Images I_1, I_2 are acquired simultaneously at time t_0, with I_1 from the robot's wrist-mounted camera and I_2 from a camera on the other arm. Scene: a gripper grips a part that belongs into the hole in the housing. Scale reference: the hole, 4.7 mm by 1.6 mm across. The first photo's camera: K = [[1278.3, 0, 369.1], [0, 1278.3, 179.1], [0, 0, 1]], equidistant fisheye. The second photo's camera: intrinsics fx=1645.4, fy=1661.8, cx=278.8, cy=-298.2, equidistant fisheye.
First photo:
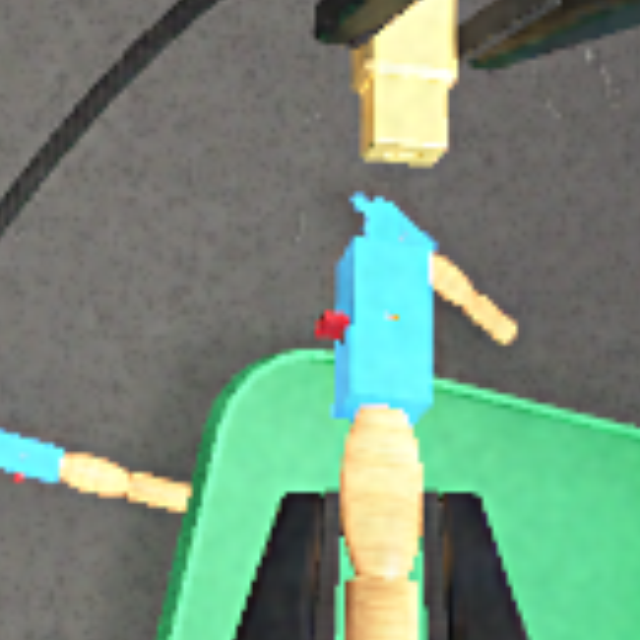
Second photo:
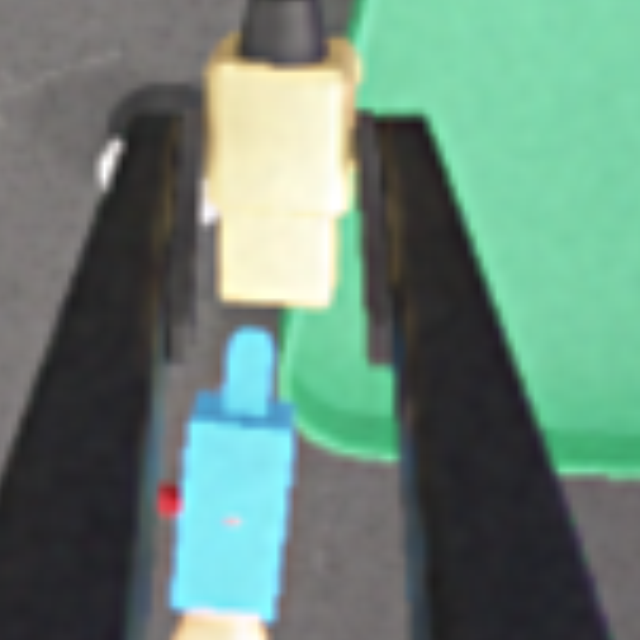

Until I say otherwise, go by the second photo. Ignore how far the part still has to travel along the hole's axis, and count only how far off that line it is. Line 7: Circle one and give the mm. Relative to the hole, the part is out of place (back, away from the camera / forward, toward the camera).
Back, away from the camera, 2 mm

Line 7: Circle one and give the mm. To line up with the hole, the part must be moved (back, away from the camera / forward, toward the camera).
Forward, toward the camera, 2 mm

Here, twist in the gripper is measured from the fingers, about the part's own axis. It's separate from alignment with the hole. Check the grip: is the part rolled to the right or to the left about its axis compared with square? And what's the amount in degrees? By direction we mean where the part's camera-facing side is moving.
Unclear from this view: probably between 10° left and 59° right. I'd look again from closer, or from another side.

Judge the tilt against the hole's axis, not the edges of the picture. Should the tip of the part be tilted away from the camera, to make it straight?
No

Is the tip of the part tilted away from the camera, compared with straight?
Yes

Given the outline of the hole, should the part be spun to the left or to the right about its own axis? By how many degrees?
Hard to tell from this view: somewhere between 22° left and 47° right. A closer look or another angle would help.
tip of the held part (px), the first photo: [383, 201]
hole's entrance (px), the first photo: [404, 154]
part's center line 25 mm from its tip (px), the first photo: [382, 373]
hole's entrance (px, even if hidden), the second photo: [278, 285]
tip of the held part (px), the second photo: [253, 331]
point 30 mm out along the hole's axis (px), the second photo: [272, 531]
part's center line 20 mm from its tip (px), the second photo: [234, 513]
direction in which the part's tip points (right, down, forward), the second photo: [0.10, -0.99, 0.03]
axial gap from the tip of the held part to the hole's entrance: 6 mm
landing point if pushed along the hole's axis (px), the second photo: [254, 275]
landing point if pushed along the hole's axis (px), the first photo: [383, 156]
